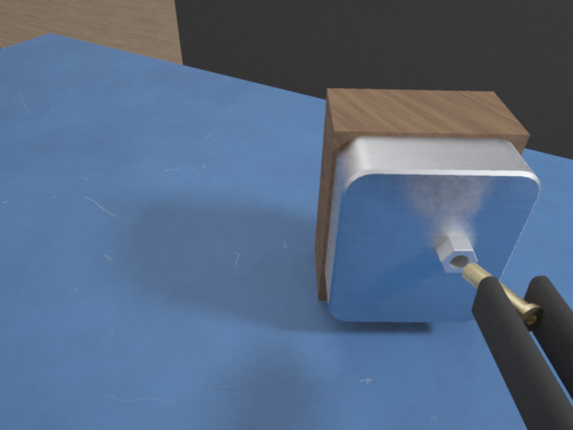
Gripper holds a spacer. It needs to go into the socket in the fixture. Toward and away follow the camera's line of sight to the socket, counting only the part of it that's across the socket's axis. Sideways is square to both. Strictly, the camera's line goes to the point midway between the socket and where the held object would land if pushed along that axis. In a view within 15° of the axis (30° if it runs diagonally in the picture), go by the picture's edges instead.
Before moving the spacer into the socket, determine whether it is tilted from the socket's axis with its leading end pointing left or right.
Left
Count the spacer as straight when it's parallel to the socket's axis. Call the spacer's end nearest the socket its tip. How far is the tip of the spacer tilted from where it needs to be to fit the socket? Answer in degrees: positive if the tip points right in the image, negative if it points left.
-21°
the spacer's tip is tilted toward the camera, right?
no
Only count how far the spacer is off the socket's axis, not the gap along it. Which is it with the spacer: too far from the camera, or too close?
Too close to the camera, 4 mm.
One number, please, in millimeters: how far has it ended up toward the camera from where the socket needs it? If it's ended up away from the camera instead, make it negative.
+4 mm
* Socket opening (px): (459, 262)
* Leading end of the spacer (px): (470, 271)
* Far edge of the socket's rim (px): (461, 267)
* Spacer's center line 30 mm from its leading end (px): (526, 315)
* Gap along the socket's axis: 10 mm
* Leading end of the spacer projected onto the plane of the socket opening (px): (462, 254)
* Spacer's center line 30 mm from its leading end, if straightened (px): (498, 335)
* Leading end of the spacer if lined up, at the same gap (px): (466, 279)
